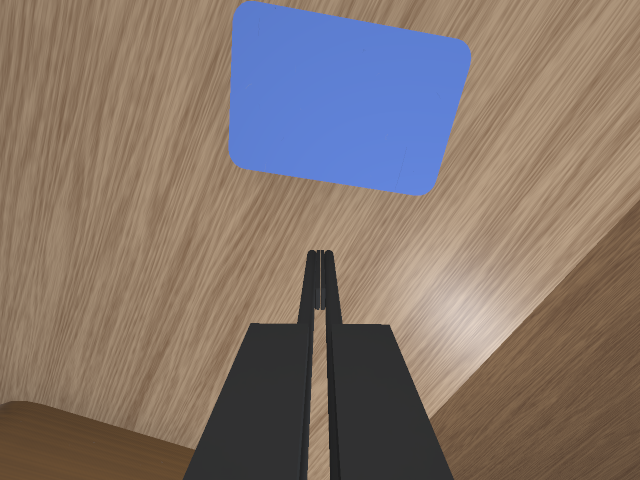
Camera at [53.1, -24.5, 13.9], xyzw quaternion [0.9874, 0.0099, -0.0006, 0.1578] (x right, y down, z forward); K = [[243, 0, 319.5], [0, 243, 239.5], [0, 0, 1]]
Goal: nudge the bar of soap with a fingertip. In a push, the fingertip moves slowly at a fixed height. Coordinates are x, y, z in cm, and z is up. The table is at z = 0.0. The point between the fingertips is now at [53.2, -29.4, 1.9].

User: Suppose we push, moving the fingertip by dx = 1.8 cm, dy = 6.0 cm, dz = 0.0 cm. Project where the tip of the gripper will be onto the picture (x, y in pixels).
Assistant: [361, 137]

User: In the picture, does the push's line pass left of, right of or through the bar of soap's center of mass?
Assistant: Right of it

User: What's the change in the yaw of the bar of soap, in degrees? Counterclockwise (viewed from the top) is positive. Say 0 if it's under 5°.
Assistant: 17
